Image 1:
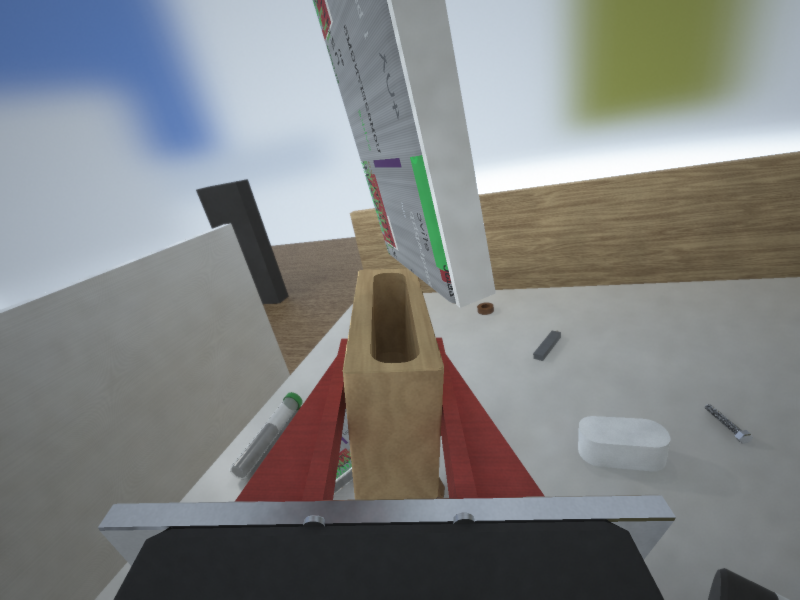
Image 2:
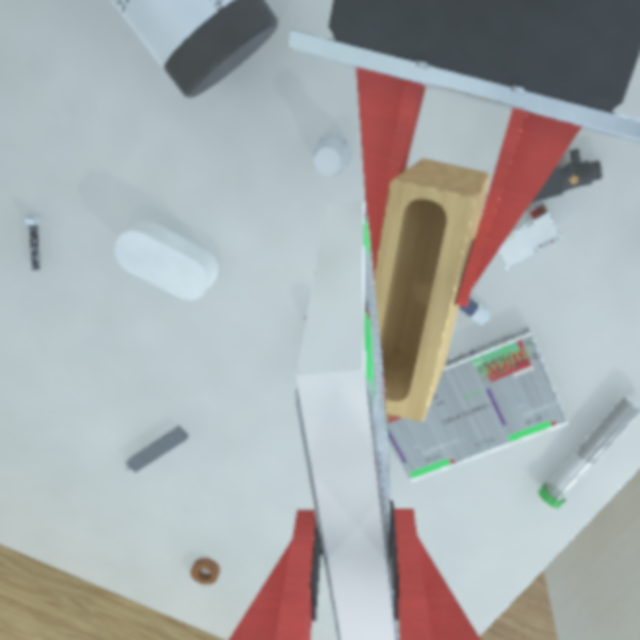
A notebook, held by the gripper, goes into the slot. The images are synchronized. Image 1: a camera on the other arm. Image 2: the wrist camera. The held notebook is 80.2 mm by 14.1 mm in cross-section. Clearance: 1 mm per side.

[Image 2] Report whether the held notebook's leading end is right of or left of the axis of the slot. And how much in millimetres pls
Left, 15.1 mm

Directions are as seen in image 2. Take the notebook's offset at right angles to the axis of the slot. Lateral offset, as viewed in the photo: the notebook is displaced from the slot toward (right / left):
Left

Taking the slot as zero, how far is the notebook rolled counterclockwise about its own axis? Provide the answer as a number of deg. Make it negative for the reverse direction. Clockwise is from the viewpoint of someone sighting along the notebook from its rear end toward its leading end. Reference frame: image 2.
15

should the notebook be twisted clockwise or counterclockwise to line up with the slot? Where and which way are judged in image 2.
clockwise

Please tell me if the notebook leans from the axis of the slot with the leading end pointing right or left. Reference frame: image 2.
Left

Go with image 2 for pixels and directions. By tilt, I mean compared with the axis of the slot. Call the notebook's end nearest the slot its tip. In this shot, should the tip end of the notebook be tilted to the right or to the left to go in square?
It should be tilted to the right.

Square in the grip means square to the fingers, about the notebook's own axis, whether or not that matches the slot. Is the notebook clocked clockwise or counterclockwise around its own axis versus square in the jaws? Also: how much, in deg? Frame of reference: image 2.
Counterclockwise, 5°

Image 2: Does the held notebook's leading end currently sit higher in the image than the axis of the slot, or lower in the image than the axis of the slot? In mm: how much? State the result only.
Higher, 1.9 mm

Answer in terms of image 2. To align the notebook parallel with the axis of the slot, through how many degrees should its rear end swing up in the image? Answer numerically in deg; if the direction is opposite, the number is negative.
2
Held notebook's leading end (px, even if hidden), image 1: (428, 267)
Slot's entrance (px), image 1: (391, 306)
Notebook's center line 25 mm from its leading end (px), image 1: (412, 206)
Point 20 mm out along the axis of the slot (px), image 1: (390, 260)
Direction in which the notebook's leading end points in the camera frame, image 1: [0.26, 0.87, 0.41]
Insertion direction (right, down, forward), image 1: [0.01, 0.91, 0.41]
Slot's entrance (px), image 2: (406, 307)
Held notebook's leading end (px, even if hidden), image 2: (357, 314)
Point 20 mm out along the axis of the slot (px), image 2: (396, 325)
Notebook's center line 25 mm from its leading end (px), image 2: (357, 342)
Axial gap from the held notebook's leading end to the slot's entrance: 16.5 mm
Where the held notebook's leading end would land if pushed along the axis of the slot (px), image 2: (368, 300)
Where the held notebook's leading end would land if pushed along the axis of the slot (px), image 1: (427, 304)

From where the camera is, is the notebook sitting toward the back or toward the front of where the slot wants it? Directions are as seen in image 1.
back

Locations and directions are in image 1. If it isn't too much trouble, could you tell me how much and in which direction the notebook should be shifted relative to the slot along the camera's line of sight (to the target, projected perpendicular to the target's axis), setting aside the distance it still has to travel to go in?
2.1 mm toward the camera
